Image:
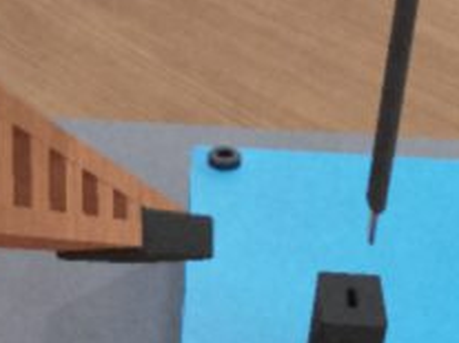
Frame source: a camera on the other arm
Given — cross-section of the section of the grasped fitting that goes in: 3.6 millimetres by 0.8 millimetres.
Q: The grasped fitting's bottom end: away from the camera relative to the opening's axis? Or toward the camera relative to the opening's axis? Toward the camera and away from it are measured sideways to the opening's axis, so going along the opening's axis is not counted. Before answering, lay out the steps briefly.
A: Lower end at [370, 237], opening at [352, 298]
Gap along the axis ≈ 6.3 mm
Pushed straight in, it lands at [362, 279]
Its miss has a component of 20.6 px away from the camera
Scale that way ≈ 4.69 px/mm
Offset = 20.6 / 4.69 = 4.4 mm
Final answer: away
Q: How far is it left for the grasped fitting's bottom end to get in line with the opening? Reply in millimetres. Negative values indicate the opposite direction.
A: 0.9
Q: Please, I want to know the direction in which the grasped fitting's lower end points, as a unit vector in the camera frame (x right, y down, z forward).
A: [0.00, 0.80, 0.61]
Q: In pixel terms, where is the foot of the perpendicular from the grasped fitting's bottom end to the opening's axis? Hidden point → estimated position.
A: [359, 256]
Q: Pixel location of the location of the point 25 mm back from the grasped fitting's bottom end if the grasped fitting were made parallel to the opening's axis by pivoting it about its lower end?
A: [404, 46]
